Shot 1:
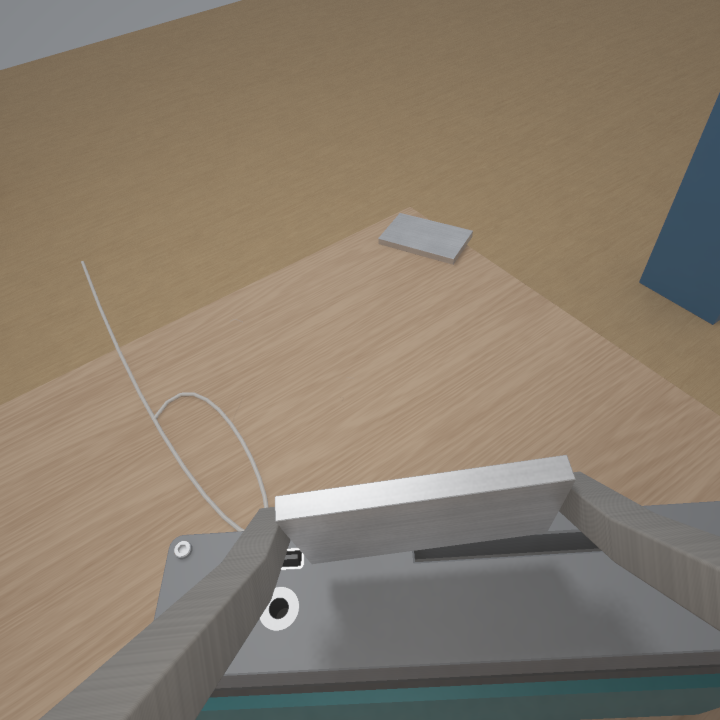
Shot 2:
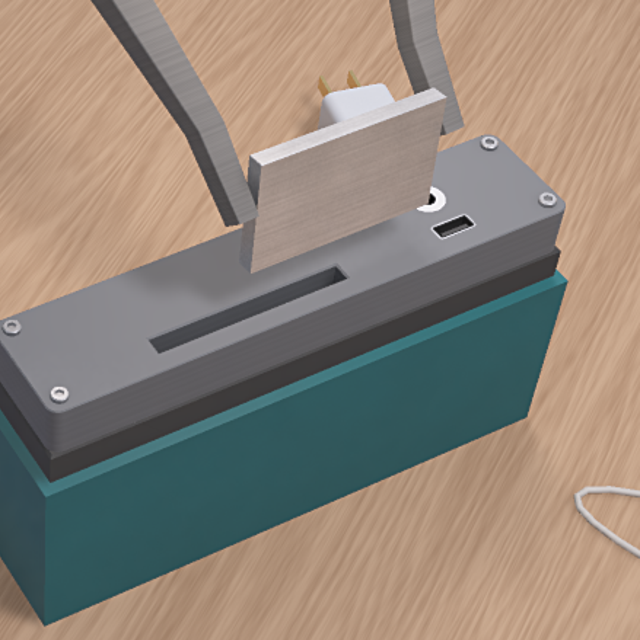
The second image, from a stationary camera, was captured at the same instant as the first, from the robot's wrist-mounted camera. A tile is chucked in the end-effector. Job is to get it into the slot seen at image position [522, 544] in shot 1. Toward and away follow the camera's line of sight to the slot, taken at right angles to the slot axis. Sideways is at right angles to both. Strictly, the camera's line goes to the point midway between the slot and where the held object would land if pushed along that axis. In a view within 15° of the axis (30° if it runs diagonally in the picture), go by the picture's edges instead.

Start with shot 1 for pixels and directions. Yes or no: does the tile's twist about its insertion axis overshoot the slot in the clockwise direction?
No

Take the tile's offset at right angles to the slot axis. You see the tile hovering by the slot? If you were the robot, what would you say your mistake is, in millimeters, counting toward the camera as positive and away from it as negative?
+13.7 mm

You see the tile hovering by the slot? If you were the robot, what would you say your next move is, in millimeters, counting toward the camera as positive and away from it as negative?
-13.7 mm

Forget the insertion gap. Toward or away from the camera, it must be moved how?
Away from the camera

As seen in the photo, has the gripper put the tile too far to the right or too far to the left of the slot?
It has put it too far to the left.

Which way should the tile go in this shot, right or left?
It should go right.

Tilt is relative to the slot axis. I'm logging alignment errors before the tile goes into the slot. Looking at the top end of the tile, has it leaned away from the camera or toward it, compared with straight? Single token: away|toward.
toward

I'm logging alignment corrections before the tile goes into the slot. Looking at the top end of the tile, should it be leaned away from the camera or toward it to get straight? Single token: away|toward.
away

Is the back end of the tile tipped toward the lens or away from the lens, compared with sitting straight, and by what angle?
Toward the lens, 7°
